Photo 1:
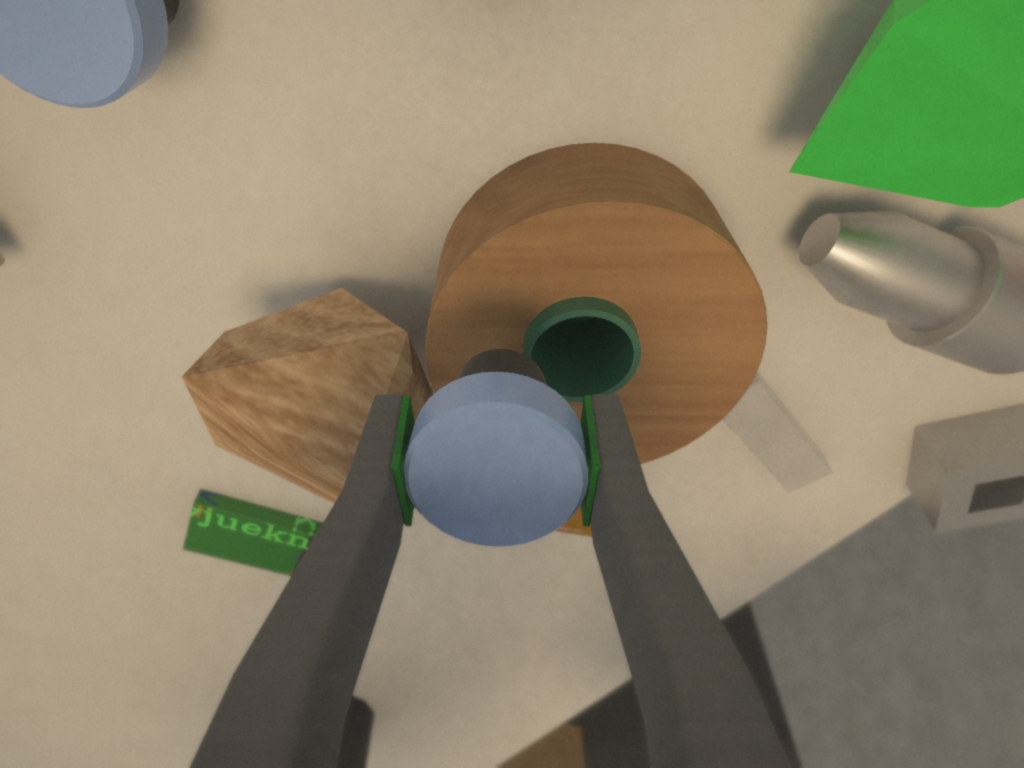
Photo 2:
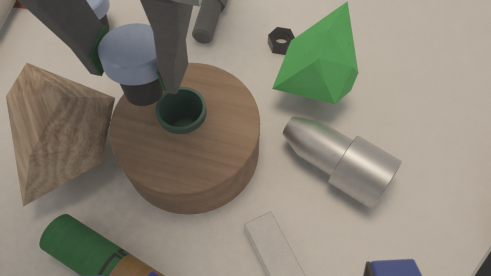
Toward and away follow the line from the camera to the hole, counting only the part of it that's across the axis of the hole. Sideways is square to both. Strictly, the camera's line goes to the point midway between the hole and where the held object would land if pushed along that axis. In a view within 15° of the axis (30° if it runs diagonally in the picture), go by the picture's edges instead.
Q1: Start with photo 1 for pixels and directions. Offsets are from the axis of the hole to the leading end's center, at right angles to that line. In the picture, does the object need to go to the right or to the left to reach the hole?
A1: It needs to go to the right.
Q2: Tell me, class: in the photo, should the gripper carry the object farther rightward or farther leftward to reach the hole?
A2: It should carry it farther rightward.
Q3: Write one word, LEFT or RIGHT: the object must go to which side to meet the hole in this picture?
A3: RIGHT
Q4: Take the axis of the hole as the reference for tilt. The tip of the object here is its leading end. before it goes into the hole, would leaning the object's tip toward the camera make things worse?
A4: no
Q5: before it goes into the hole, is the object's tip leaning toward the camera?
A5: no
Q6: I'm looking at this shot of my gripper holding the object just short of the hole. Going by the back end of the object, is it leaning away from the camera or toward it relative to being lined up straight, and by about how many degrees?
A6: Toward the camera, 10°
